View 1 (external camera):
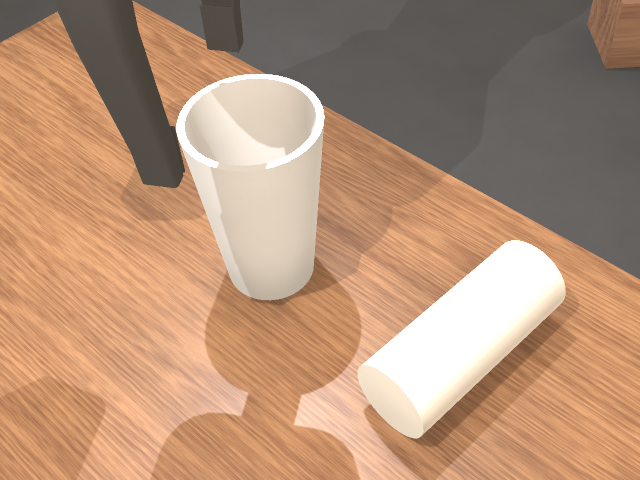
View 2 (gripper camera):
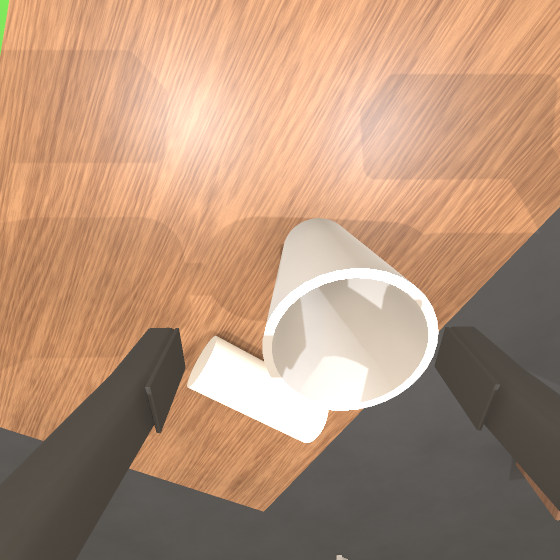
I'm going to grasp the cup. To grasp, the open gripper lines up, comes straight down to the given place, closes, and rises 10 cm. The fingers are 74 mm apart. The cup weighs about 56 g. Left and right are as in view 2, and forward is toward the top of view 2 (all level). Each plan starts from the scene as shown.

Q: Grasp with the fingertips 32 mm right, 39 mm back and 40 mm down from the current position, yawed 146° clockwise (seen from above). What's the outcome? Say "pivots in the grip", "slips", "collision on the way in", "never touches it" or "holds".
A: slips

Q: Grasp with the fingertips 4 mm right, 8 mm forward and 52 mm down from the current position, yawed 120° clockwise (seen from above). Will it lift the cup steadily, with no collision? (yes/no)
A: no

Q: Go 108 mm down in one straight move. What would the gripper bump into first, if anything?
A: The cup

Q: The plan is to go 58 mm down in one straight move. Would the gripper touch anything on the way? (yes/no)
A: yes

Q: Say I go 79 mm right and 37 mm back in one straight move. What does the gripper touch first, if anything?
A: Nothing

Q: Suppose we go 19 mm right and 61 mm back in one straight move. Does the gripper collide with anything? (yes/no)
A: no

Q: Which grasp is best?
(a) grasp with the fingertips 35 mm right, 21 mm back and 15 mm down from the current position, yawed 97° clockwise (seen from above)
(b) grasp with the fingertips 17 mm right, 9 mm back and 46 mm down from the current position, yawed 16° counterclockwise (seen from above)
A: (b)

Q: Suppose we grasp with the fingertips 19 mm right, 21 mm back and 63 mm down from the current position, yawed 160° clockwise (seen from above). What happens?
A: It's held firmly, and lifts cleanly.

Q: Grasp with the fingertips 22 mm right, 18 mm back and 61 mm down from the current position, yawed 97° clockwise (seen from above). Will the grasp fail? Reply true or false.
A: false

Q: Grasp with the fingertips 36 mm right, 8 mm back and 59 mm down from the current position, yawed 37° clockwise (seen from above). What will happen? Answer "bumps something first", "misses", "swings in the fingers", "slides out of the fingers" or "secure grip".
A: bumps something first

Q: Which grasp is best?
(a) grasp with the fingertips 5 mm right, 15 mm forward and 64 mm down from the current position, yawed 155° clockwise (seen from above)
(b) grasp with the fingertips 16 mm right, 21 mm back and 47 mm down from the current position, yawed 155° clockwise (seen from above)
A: (b)

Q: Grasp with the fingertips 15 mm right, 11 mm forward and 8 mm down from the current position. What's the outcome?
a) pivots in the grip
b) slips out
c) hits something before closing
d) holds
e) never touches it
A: e

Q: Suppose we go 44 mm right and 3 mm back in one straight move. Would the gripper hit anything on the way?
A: No

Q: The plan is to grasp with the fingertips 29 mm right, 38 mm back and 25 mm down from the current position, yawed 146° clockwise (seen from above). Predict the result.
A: A finger catches its edge, and pushes it aside.
